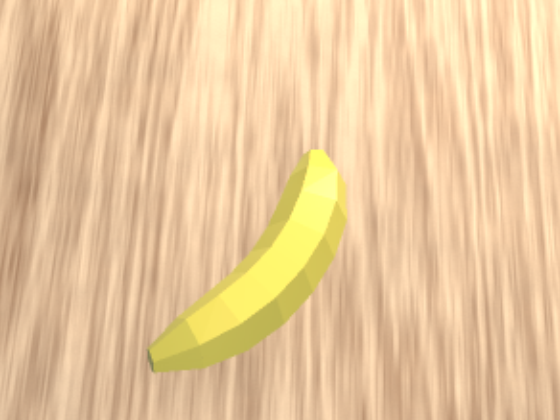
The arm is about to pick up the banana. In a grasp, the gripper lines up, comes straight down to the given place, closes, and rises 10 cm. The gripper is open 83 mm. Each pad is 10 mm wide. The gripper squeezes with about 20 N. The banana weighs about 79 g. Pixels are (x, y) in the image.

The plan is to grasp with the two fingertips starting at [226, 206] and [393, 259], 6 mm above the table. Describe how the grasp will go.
It's held firmly, and lifts cleanly.
